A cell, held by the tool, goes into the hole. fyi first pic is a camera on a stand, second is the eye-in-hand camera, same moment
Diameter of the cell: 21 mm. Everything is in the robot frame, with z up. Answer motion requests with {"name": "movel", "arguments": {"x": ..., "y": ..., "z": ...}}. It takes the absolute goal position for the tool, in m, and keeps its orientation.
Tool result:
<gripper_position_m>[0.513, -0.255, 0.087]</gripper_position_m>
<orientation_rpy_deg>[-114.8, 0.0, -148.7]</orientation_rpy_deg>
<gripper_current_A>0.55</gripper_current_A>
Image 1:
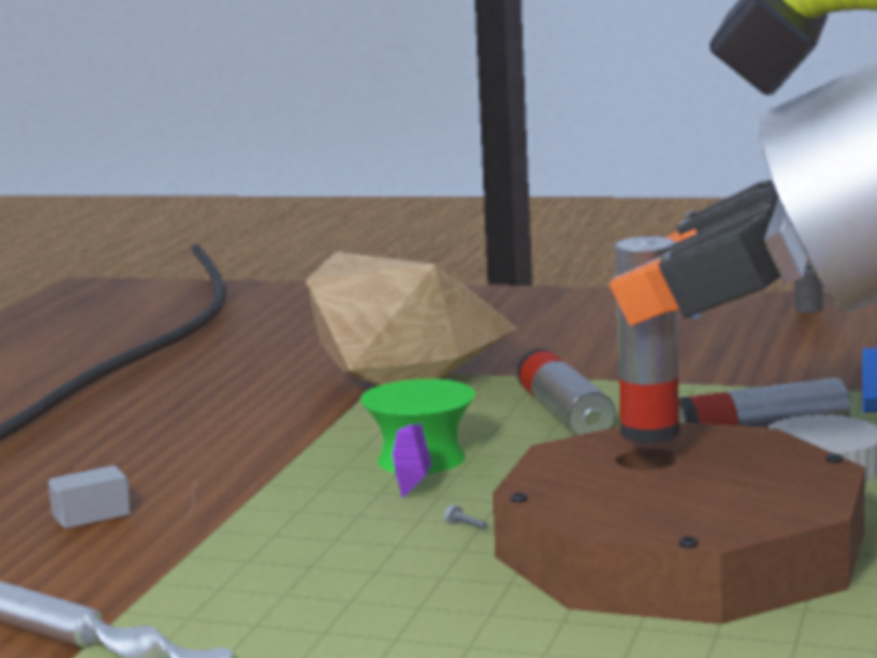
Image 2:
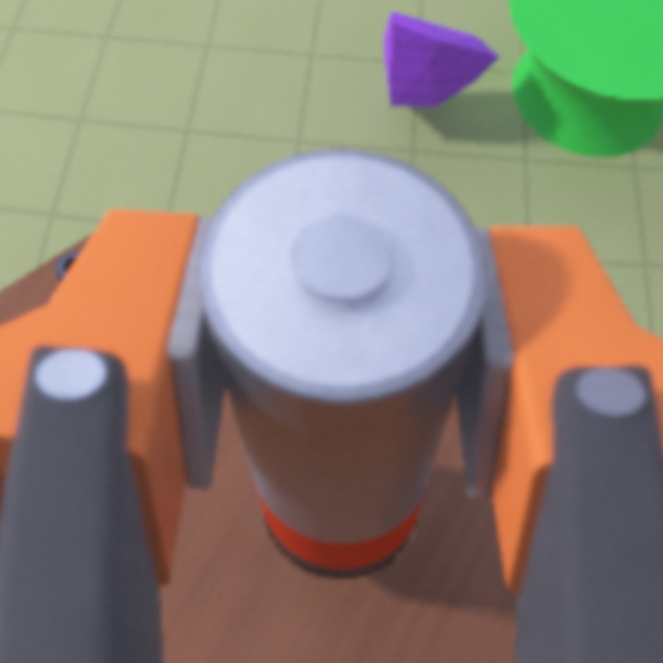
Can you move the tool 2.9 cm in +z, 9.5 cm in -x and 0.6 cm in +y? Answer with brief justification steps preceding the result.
Now at [0.513, -0.255, 0.087]
Move by [-0.095, 0.006, 0.029]
x: 0.513 - 0.095 = 0.418
y: -0.255 + 0.006 = -0.249
z: 0.087 + 0.029 = 0.116
=> {"name": "movel", "arguments": {"x": 0.418, "y": -0.249, "z": 0.116}}
